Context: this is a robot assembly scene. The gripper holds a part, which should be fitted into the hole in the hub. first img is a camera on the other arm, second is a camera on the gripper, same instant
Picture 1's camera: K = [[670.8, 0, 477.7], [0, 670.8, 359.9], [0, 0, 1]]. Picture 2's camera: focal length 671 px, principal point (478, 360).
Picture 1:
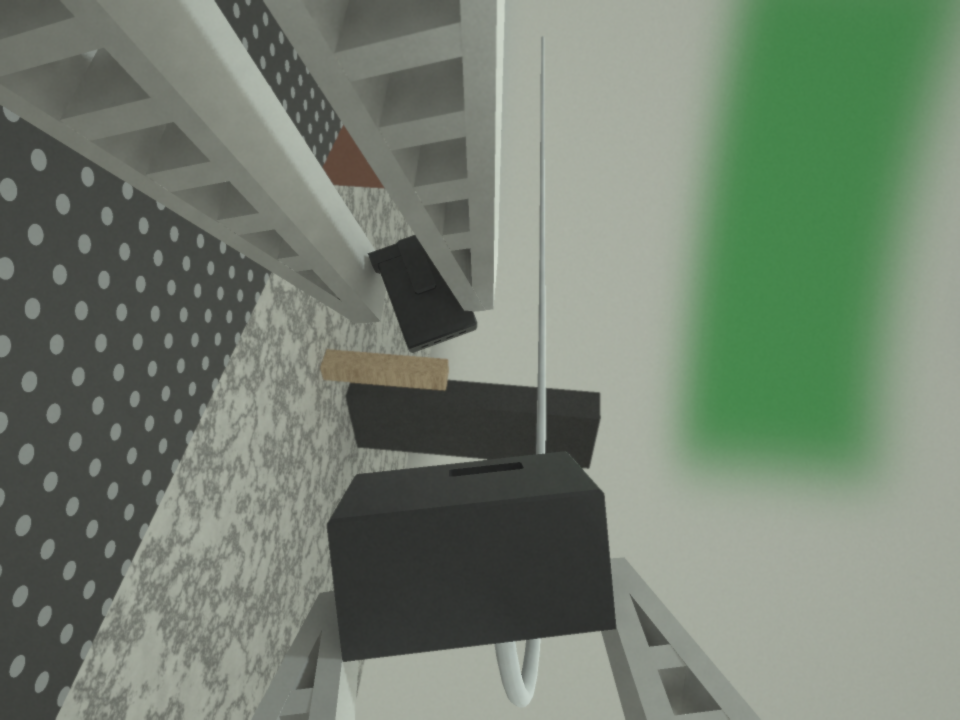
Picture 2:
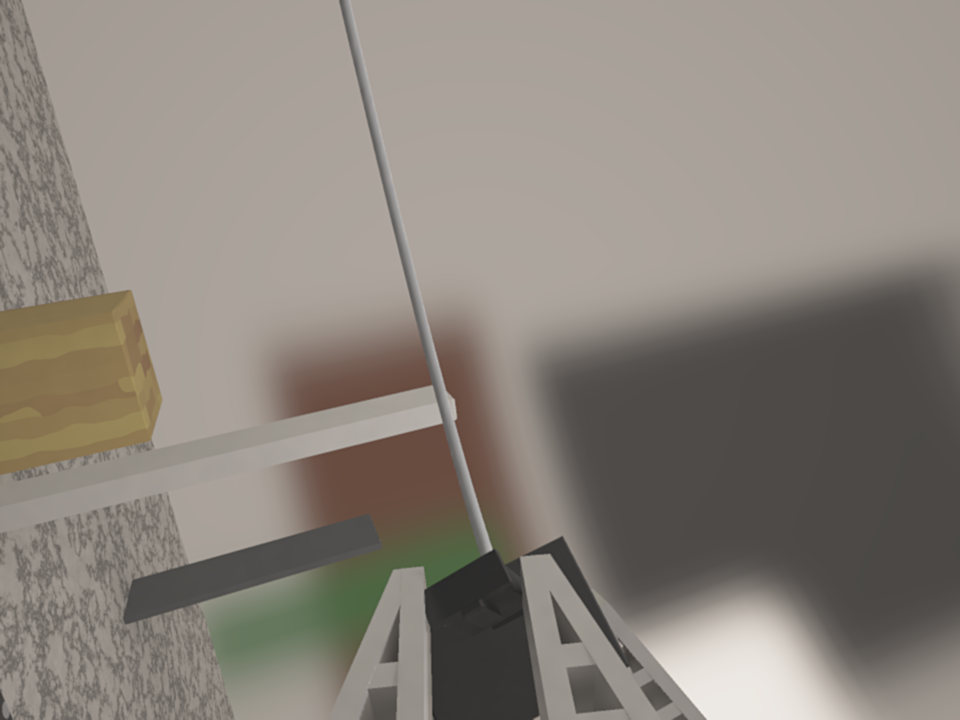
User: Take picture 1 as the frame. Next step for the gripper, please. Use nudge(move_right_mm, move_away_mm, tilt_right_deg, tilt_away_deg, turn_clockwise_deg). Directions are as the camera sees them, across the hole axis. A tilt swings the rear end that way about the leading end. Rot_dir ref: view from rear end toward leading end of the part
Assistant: nudge(4.3, 0.3, 14, -13, 1)
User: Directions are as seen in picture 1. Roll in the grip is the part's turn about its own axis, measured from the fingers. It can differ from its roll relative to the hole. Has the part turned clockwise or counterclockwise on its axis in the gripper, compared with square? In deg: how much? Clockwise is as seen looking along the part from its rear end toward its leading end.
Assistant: Counterclockwise, 19.7 deg
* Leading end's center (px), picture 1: (443, 339)
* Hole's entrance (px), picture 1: (485, 469)
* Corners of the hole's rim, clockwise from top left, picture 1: (448, 469), (520, 461), (524, 468), (448, 477)
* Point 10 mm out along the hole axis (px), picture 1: (479, 404)
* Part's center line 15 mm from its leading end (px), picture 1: (410, 248)
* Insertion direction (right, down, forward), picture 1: [0.10, 0.99, 0.07]
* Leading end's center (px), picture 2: (496, 607)
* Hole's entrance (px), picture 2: (514, 603)
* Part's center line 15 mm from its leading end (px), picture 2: (464, 588)
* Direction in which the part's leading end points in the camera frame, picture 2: [0.32, 0.47, 0.82]
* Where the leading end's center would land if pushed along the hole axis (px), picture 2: (494, 615)
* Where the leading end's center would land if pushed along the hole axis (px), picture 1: (457, 472)
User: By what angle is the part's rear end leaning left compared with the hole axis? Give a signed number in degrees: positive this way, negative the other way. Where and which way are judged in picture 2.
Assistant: 18.3
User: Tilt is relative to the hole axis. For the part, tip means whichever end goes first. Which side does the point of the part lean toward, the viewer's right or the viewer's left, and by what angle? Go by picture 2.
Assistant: The viewer's right, 18.3°
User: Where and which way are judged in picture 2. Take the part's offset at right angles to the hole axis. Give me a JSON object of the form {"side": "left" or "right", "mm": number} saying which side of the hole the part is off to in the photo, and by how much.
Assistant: {"side": "left", "mm": 3.8}
